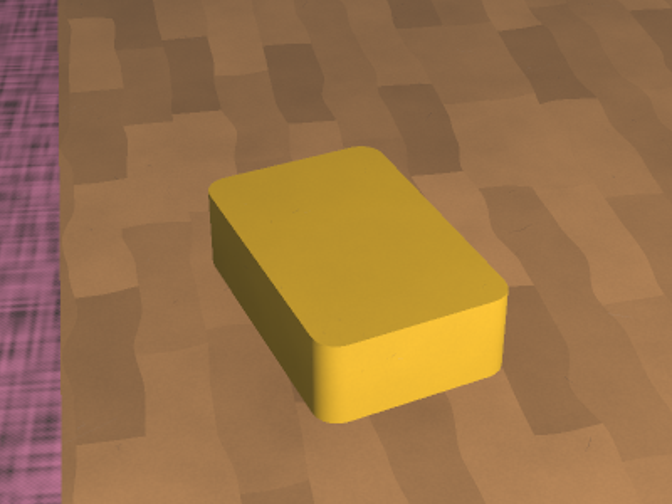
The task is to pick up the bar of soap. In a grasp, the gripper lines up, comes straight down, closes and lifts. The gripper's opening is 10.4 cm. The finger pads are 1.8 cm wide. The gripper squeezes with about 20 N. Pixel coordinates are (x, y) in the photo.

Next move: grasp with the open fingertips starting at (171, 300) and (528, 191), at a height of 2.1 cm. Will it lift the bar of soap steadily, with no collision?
Yes.
